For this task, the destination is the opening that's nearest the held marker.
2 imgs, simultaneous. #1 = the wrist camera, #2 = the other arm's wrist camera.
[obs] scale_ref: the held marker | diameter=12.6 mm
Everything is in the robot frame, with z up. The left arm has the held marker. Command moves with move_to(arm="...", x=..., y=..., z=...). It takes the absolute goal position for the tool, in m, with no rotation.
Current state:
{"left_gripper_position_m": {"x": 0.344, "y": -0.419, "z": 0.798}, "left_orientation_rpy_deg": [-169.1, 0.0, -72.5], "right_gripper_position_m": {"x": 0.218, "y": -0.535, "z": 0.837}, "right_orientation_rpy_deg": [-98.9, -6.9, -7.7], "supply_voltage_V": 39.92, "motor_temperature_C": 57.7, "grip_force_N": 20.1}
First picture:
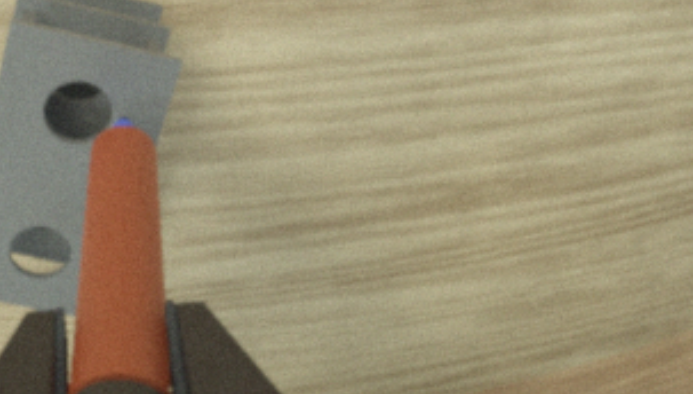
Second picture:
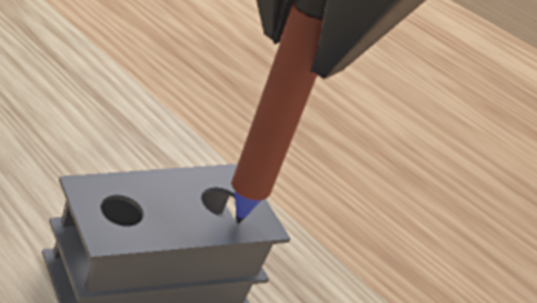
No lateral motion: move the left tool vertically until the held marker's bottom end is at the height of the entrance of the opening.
move_to(arm="left", x=0.344, y=-0.419, z=0.798)

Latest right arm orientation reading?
[-98.9, -6.9, -7.7]

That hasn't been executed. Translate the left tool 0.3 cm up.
move_to(arm="left", x=0.344, y=-0.419, z=0.801)
